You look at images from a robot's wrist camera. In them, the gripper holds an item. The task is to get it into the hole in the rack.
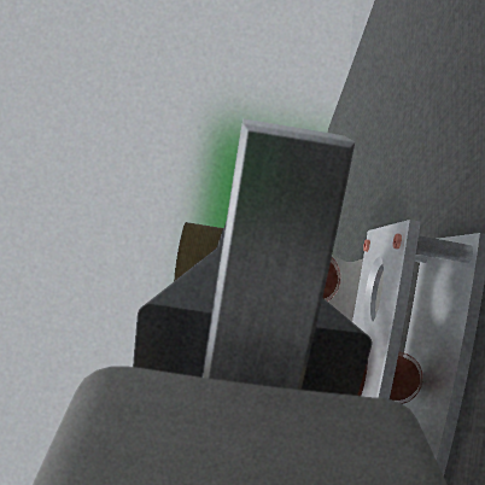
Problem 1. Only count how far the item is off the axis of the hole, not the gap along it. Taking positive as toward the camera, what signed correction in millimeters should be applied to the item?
-4.5 mm
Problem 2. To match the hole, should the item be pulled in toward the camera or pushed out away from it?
Pushed out
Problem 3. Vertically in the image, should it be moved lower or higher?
Lower
